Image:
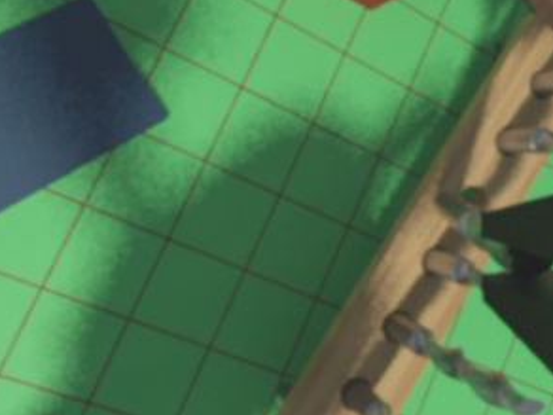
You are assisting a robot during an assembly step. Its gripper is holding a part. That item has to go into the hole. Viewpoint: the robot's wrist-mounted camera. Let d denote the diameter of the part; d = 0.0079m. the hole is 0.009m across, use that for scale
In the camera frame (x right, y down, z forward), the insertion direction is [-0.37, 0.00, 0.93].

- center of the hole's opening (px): (473, 200)
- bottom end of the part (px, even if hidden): (446, 204)
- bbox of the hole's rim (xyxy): [460, 185, 485, 214]
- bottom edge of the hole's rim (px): (470, 214)
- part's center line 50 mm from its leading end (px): (480, 228)
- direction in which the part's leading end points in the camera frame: [-0.07, -0.02, 1.00]
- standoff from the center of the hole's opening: 0.2 cm
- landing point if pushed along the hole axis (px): (443, 204)
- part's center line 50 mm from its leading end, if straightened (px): (543, 222)
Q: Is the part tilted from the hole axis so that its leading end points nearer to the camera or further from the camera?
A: further
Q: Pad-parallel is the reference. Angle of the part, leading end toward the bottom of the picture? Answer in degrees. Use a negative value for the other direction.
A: -1
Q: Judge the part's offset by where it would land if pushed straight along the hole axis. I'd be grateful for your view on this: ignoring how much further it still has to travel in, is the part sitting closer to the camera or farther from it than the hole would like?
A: closer
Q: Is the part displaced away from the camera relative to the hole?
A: No
